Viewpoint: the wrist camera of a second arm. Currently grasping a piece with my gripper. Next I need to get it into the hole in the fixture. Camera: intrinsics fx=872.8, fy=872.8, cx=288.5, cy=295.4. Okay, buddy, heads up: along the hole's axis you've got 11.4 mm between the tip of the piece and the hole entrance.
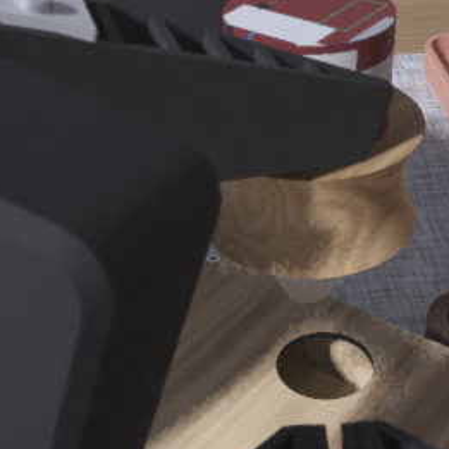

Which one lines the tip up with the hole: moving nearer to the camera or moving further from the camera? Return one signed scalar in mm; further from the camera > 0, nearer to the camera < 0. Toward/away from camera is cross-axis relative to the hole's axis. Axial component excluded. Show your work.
Tip at [307, 289], hole at [324, 364]
Gap along the axis ≈ 11.4 mm
Pushed straight in, it lands at [306, 323]
Its miss has a component of 40.4 px further from the camera
Scale that way ≈ 2.68 px/mm
Offset = 40.4 / 2.68 = 15.1 mm
=> -15.1
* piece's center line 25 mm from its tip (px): [307, 206]
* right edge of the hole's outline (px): [373, 365]
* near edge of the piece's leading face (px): [306, 303]
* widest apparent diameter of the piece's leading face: 42 px
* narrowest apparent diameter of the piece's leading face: 27 px
